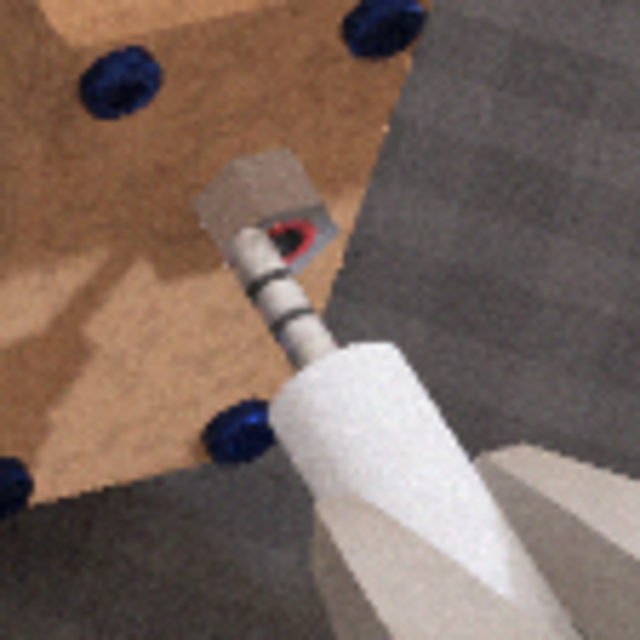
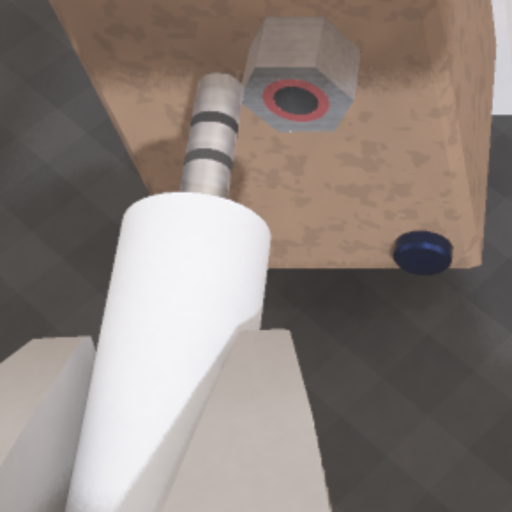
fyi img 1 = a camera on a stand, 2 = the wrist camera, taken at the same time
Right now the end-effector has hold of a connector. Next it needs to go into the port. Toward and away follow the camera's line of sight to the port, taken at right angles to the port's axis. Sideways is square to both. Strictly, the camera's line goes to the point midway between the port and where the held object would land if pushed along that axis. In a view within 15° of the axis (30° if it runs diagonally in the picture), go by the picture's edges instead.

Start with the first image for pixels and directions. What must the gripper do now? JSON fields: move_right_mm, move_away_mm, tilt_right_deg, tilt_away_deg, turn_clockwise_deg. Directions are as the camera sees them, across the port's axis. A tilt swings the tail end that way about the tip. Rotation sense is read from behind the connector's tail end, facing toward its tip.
{"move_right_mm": 2.3, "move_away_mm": 5.8, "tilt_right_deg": -1, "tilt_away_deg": -3, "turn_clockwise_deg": 0}
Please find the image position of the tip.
(240, 238)
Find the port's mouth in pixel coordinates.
(281, 245)
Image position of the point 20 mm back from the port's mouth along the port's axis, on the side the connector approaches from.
(410, 455)
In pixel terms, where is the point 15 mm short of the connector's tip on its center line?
(341, 400)
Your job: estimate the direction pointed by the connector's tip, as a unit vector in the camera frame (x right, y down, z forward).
[-0.34, -0.71, 0.62]
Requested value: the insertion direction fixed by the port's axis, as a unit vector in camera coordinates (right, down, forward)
[-0.30, -0.69, 0.66]
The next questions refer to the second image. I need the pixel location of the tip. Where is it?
(221, 82)
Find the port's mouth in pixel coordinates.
(296, 100)
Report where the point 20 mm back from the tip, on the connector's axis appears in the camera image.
(186, 303)
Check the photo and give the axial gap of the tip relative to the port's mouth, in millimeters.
1.2
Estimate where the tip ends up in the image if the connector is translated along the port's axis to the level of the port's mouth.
(224, 70)
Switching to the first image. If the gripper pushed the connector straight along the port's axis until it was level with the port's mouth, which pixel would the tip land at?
(232, 226)
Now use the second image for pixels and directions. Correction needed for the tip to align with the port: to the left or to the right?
Right
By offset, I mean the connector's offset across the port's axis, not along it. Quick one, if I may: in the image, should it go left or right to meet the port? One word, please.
right
